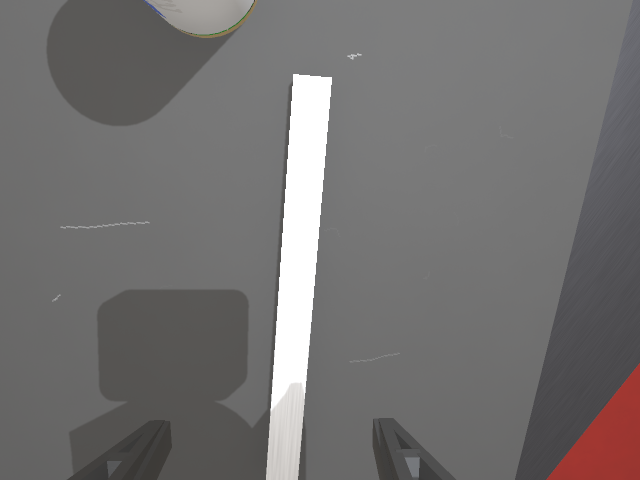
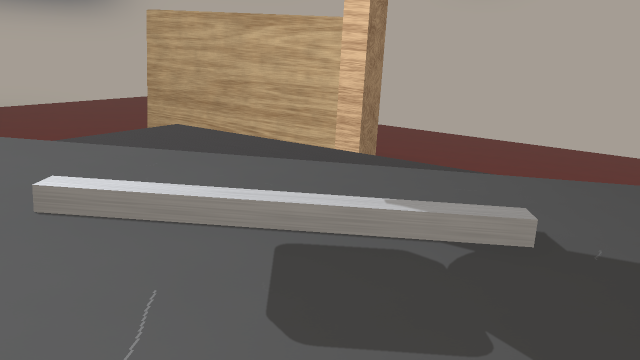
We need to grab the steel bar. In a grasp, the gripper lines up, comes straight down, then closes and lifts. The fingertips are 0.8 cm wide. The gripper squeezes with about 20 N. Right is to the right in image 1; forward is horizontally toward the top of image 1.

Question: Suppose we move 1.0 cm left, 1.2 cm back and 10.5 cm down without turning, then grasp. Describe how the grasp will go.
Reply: The fingers miss it, and close on air.

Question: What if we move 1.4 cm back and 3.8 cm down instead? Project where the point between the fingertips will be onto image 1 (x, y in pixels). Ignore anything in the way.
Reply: (282, 400)

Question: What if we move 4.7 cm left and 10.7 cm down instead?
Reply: (194, 297)
